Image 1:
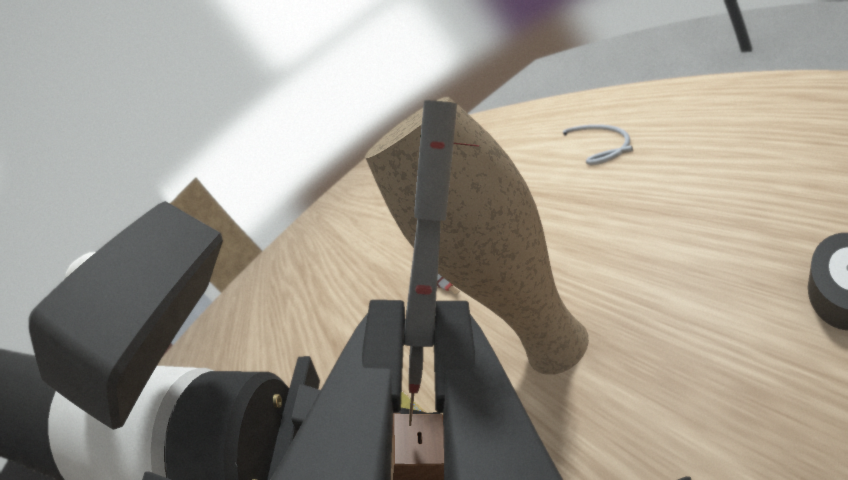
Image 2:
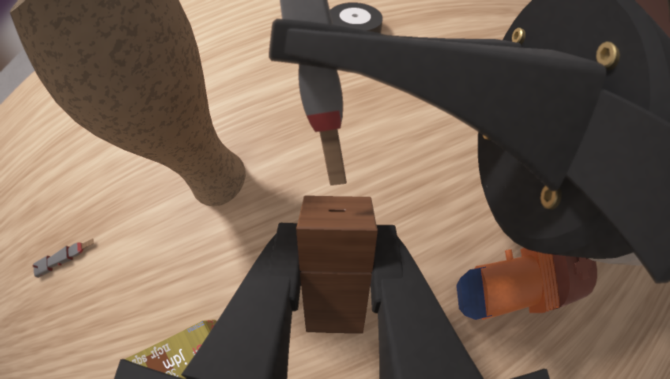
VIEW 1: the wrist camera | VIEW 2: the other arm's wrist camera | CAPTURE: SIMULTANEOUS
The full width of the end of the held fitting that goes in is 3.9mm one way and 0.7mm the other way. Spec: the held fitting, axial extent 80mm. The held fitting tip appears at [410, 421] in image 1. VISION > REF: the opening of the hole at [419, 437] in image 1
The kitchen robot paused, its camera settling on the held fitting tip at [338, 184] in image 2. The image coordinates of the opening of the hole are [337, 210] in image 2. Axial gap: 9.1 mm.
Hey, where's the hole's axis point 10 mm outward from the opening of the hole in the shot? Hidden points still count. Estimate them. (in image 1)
[422, 419]
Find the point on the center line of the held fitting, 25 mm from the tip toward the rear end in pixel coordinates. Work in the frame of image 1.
[417, 348]
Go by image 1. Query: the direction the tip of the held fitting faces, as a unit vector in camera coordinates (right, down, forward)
[-0.09, 0.96, 0.28]
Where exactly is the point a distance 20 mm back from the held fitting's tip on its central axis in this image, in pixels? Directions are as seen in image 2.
[322, 95]
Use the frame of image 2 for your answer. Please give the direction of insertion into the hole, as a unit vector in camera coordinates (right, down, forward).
[-0.01, 0.88, 0.47]
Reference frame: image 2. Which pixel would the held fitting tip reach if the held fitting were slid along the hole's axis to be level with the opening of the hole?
[337, 218]
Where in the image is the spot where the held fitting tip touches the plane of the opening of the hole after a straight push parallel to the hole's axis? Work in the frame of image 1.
[408, 438]
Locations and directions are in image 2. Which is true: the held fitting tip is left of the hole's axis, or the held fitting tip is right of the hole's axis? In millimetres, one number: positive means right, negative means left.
0.1
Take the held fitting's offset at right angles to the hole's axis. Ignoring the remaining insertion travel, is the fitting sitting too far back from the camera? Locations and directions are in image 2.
No.
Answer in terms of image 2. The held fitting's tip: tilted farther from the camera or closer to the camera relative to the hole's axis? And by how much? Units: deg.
1 deg closer
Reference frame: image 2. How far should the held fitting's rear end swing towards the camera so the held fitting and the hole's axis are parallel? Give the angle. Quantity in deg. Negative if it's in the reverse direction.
1
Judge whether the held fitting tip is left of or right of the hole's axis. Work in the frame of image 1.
Left
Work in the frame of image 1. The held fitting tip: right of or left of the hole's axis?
Left
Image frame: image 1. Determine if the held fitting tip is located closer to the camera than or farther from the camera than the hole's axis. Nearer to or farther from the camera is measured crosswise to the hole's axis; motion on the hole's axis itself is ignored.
Closer
